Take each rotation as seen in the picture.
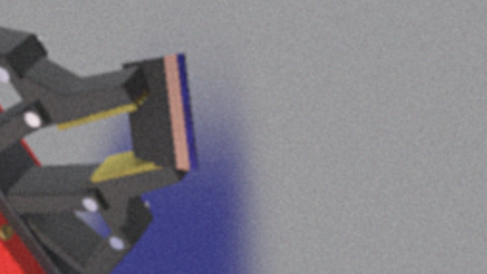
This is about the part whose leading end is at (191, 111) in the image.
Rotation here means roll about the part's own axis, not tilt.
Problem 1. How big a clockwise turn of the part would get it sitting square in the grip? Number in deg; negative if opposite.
-28
